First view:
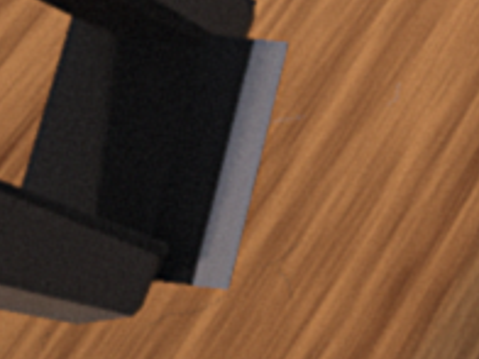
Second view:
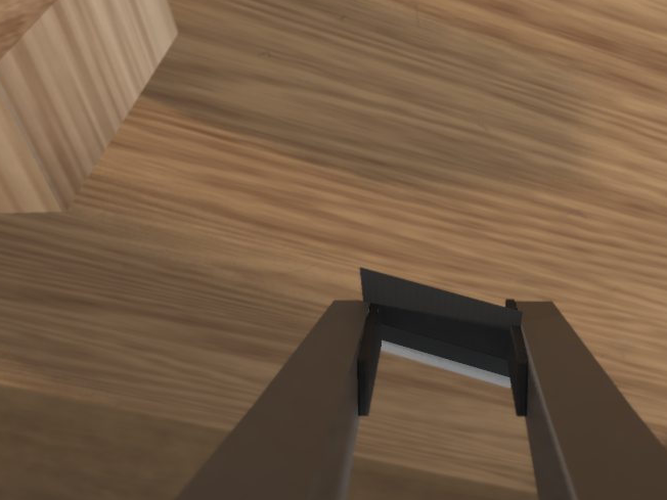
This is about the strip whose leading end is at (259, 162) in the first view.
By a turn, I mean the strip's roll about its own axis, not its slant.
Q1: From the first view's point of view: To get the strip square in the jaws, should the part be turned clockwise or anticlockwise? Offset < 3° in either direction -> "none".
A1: clockwise
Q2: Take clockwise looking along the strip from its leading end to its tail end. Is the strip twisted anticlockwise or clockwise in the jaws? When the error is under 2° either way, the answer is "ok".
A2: anticlockwise
